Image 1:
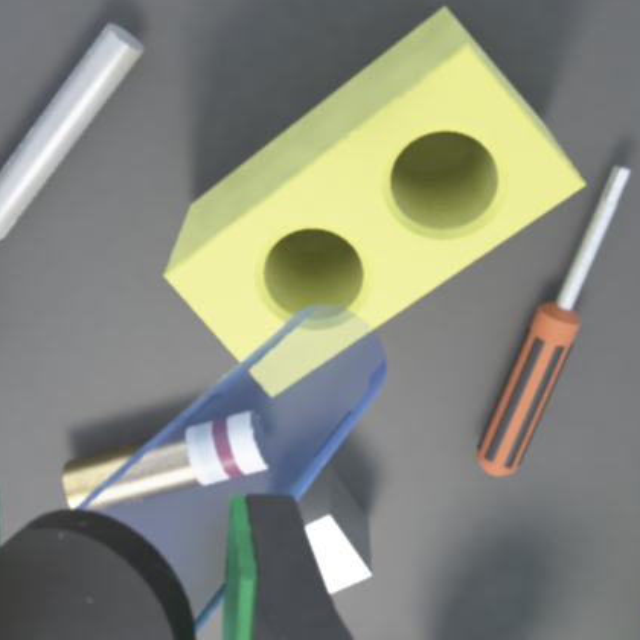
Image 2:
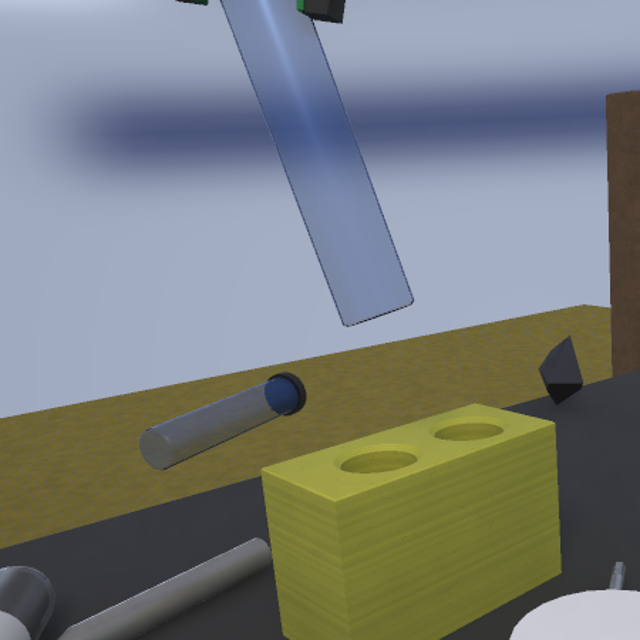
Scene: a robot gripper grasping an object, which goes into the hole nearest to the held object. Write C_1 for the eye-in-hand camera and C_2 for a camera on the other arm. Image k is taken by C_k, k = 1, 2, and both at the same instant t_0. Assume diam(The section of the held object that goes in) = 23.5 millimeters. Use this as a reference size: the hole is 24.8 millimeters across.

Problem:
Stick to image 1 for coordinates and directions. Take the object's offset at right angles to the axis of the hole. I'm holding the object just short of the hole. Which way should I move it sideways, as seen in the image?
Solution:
Left.

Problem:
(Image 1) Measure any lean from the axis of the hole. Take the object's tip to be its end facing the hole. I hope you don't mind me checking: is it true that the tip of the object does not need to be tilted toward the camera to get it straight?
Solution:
No

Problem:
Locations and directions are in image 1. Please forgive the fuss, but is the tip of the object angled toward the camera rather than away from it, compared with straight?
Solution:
No

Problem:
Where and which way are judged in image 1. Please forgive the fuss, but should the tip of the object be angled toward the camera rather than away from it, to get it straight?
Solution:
Yes

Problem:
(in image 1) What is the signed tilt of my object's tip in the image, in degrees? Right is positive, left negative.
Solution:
16°

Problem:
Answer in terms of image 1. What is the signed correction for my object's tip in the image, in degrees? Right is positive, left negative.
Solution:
-16°
